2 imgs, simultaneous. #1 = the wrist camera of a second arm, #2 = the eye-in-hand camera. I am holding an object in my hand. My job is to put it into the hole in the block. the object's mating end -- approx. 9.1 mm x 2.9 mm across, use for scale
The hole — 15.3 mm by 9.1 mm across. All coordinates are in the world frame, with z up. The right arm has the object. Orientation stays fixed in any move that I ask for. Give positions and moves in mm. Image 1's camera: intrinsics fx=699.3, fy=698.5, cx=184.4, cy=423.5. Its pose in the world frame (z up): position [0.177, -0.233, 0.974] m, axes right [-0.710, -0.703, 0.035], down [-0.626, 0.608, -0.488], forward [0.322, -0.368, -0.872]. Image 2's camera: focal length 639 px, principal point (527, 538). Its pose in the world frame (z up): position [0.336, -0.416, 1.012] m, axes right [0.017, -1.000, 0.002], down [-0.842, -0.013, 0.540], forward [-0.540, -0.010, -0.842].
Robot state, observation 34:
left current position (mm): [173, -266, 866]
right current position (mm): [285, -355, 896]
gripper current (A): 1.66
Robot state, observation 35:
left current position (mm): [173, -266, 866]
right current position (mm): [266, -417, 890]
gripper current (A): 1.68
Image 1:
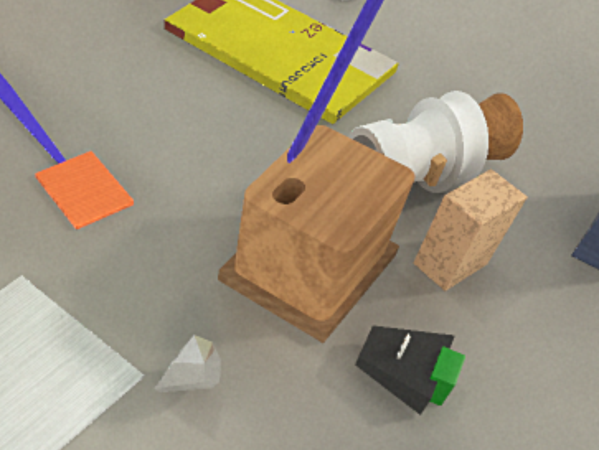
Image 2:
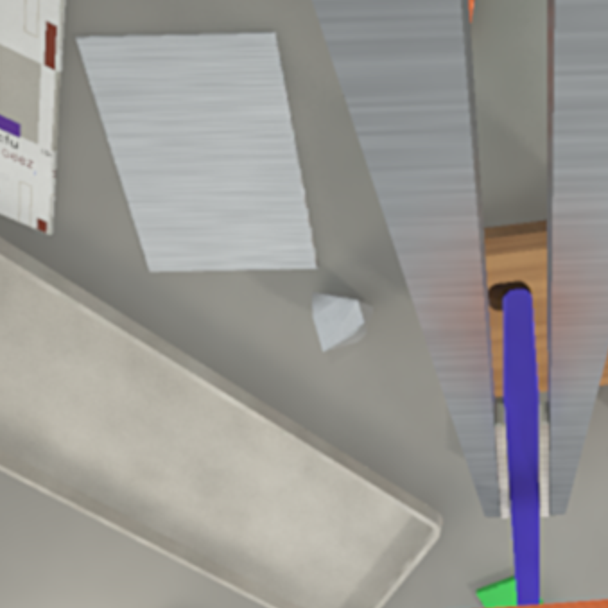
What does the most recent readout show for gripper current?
1.68 A

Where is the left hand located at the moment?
[173, -266, 866]
